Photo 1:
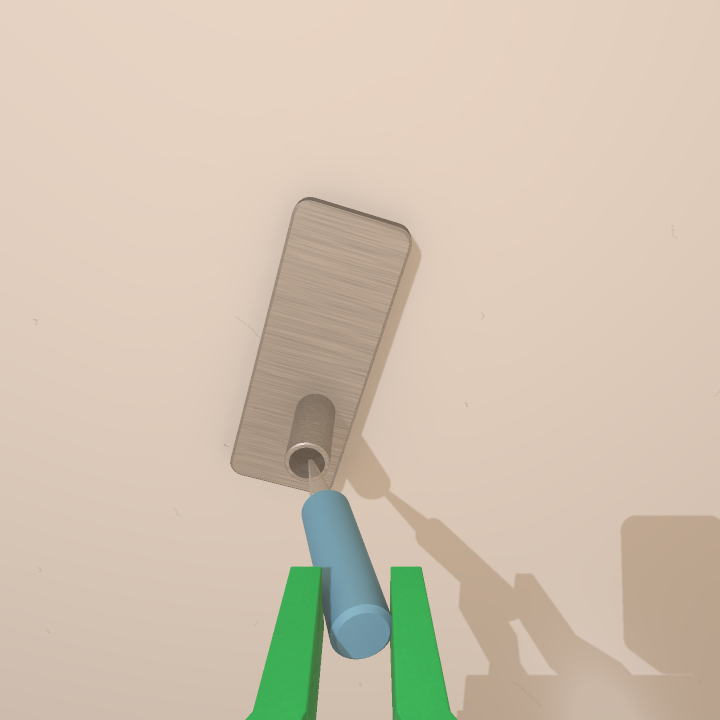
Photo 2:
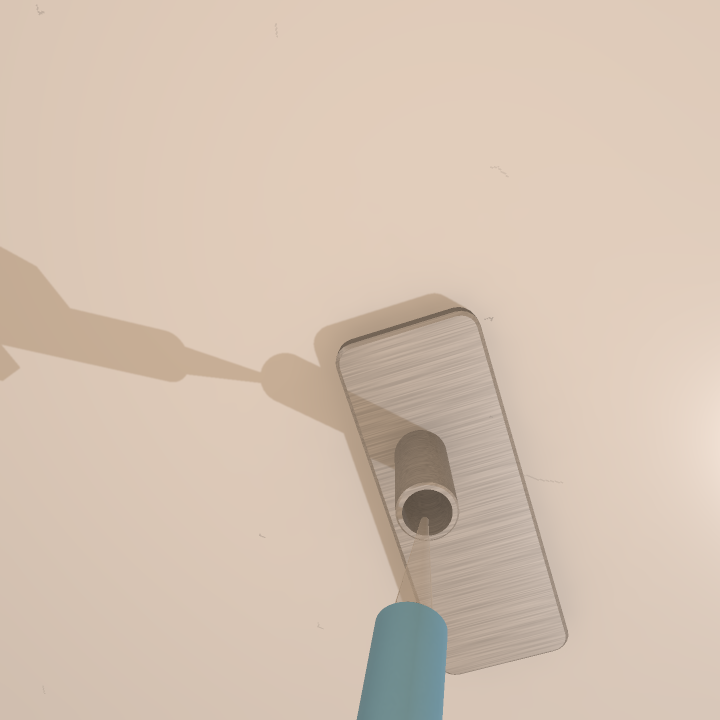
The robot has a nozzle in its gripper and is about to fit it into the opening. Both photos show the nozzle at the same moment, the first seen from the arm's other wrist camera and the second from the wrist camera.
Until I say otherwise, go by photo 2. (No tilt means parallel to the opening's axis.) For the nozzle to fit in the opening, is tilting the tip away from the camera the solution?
Yes
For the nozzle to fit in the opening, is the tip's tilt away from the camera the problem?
No
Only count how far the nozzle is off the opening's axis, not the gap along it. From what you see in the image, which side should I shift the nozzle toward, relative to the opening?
The right
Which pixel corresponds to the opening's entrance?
(427,512)
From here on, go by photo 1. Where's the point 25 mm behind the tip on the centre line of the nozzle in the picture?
(325,508)
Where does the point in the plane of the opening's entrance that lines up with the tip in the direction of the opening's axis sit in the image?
(310,460)
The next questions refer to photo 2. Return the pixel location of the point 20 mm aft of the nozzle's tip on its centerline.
(415,597)
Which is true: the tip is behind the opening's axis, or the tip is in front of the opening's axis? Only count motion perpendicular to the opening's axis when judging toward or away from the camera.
behind
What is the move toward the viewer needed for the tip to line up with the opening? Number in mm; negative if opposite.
+1.2
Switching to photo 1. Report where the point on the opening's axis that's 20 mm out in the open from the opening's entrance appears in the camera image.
(299,507)
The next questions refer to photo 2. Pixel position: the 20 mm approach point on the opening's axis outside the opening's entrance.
(433,569)
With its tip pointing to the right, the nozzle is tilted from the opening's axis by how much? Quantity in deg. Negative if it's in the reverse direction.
+9
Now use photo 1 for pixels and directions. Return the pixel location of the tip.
(310,461)
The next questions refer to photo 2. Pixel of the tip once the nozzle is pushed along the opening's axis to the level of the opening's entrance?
(424,518)
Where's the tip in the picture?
(424,519)
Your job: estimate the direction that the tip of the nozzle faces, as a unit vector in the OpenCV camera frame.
[0.16, -0.43, 0.89]
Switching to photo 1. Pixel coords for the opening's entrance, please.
(306,463)
